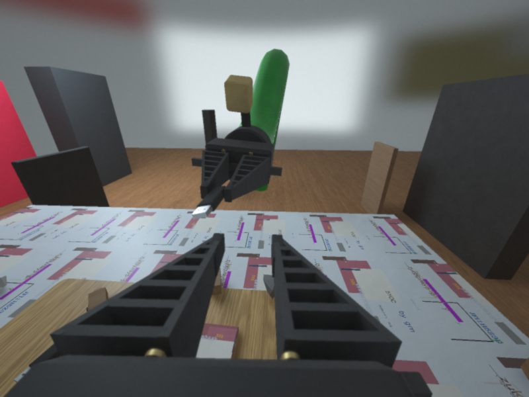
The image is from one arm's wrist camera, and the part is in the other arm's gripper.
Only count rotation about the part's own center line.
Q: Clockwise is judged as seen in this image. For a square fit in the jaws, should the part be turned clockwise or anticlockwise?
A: Clockwise
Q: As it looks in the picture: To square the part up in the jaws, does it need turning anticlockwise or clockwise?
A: Clockwise
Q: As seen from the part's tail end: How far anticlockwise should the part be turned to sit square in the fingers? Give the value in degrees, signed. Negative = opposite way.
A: 19
